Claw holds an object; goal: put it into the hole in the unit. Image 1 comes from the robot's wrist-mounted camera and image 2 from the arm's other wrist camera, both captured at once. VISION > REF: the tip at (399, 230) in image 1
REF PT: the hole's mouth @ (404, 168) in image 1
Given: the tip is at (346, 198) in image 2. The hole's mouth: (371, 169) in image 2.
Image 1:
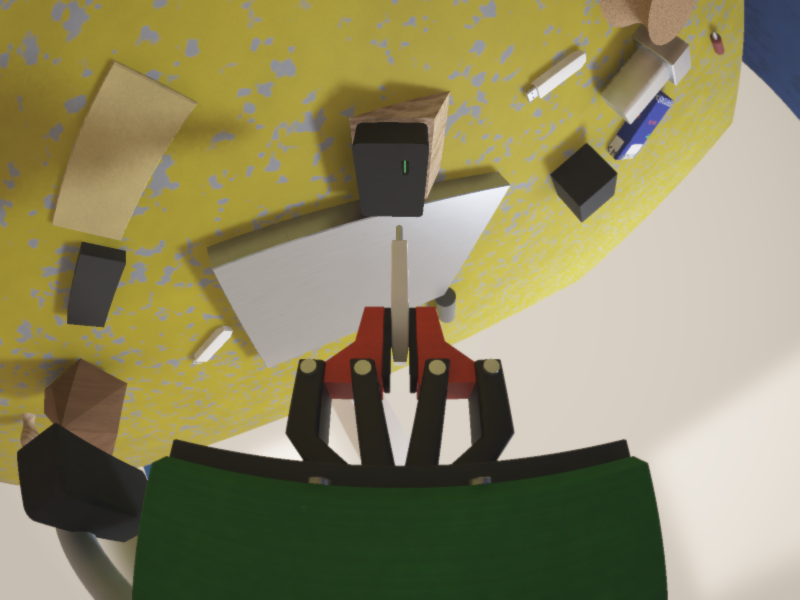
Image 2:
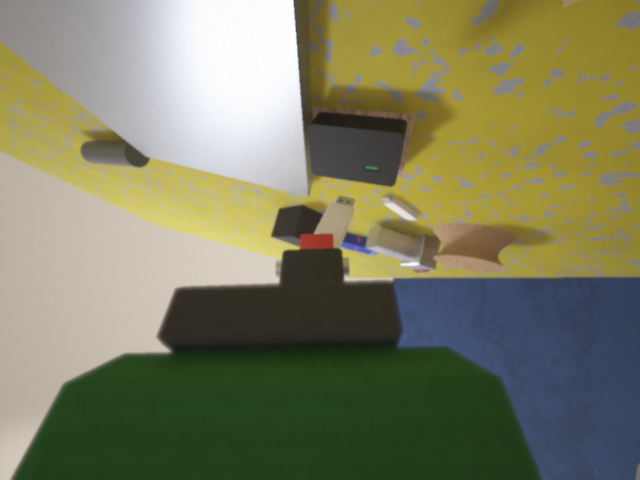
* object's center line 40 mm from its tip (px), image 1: (400, 336)
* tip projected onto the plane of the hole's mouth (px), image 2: (360, 164)
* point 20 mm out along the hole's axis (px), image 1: (404, 204)
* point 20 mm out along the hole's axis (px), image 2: (362, 192)
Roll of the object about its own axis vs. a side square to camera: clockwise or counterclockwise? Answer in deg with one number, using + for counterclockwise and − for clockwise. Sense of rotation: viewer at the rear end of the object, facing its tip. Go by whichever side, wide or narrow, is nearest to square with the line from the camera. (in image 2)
+18
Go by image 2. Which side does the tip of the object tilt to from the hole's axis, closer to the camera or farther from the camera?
closer
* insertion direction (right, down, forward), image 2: [0.32, -0.71, 0.63]
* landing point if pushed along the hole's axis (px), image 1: (400, 177)
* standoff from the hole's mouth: 28.1 mm
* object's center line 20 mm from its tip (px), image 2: (332, 229)
